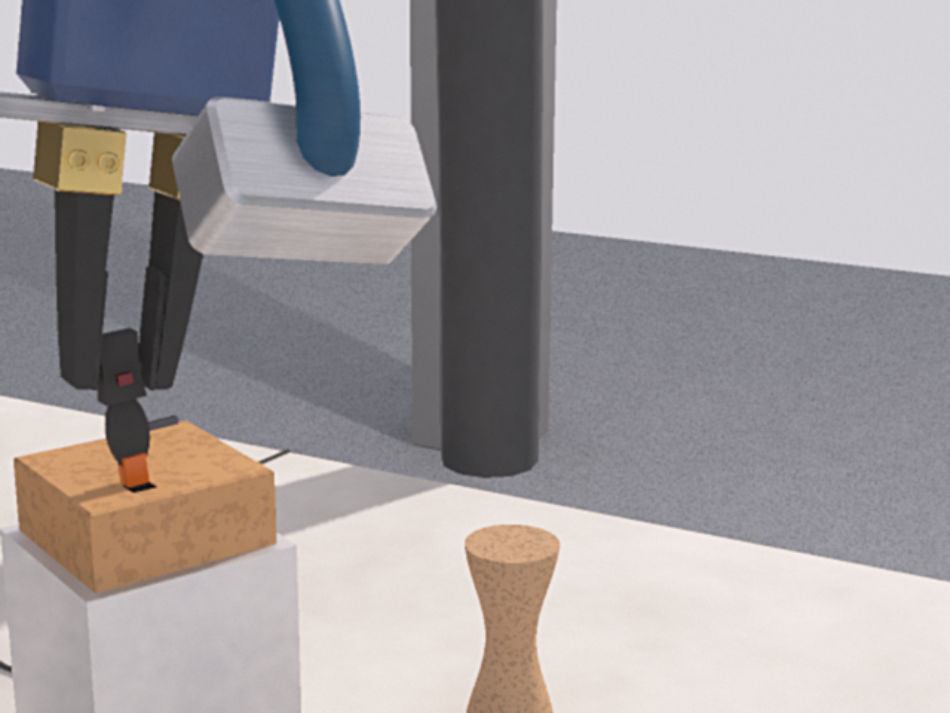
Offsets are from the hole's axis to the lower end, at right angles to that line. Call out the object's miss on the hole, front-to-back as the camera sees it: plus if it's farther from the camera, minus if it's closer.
+2.4 mm
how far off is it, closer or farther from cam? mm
farther, 2.4 mm
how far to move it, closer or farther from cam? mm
closer, 2.4 mm
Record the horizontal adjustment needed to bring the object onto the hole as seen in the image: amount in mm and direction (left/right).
1.3 mm right
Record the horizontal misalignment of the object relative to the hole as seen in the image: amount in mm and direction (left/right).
1.3 mm left
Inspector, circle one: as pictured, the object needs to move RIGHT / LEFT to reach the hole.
Right
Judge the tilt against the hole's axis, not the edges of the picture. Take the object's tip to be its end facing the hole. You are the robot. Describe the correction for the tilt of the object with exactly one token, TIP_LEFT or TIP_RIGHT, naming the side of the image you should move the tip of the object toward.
TIP_LEFT
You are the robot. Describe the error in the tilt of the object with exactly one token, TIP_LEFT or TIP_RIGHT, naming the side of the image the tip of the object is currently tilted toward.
TIP_RIGHT
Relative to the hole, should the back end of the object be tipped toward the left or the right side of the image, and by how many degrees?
Toward the right side, 5 degrees
